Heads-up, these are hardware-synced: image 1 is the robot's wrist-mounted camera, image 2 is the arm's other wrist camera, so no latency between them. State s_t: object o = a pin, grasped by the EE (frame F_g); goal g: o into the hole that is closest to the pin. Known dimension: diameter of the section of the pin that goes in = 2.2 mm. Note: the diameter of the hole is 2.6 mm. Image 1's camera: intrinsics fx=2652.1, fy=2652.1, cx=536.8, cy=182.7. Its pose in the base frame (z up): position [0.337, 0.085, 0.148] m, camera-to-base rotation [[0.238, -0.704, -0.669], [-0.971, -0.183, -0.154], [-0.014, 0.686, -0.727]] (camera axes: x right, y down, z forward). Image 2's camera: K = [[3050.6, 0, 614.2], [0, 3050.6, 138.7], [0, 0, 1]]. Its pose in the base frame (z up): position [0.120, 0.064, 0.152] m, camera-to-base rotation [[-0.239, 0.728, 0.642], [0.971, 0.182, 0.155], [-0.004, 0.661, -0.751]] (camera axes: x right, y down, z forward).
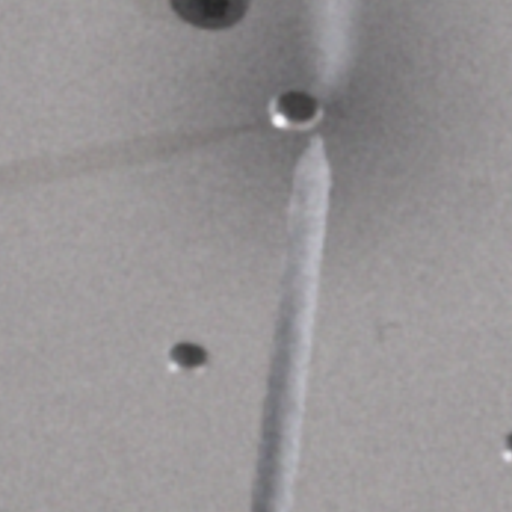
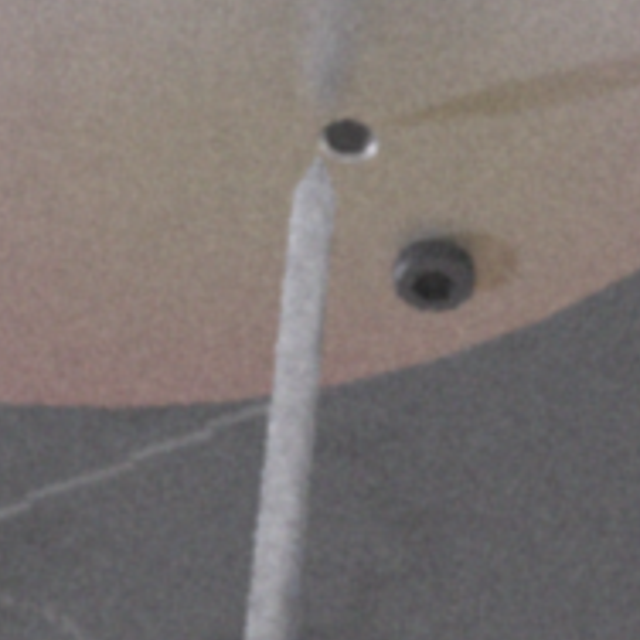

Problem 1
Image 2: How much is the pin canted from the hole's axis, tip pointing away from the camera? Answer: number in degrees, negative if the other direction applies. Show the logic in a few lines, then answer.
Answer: If it were straight, the pin would be seen about 42° from end-on
It's seen about 38° from end-on
Its tail end leans 42 - 38 = 4° closer to the camera, so its tip points farther from the camera
Answer: 4

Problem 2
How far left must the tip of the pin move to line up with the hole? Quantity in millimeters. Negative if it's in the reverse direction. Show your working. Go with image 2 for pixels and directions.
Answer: Tip at [318, 158], hole at [348, 141]
Gap along the axis ≈ 1.8 mm
Pushed straight in, it lands at [321, 136]
Its miss has a component of 26.9 px left
Scale that way ≈ 18.6 px/mm
Offset = 26.9 / 18.6 = 1.4 mm
Answer: -1.4
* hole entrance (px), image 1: [295, 110]
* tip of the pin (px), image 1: [317, 134]
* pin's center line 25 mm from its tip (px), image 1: [275, 470]
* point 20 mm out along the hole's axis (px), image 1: [266, 352]
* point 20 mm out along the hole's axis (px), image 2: [319, 410]
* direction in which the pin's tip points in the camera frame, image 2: [-0.02, -0.61, 0.79]
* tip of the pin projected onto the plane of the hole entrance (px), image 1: [319, 115]

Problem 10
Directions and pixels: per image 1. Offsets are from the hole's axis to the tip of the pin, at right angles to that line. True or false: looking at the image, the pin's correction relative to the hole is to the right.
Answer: False

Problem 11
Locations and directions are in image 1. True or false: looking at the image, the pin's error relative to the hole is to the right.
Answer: True
